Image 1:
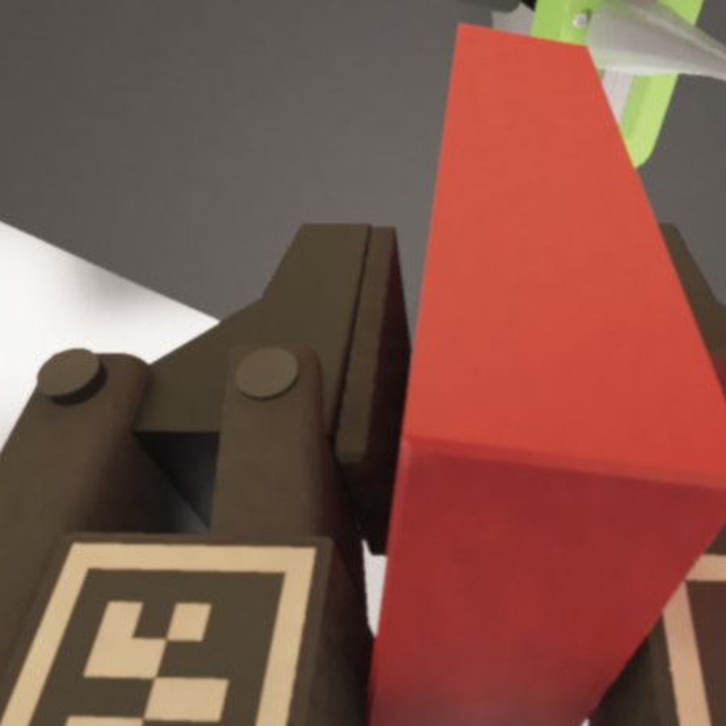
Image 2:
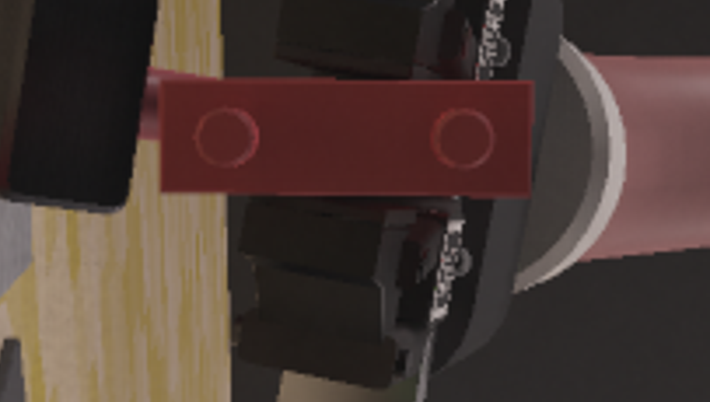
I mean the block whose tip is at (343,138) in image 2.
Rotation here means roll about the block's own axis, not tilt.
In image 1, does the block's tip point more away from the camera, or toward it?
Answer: Away
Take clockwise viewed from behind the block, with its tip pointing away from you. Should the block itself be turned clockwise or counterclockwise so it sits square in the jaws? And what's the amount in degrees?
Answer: 10 deg counterclockwise
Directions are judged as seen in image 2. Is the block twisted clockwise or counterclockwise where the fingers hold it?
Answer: Counterclockwise
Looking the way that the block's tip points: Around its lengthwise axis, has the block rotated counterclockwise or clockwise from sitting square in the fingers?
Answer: Clockwise
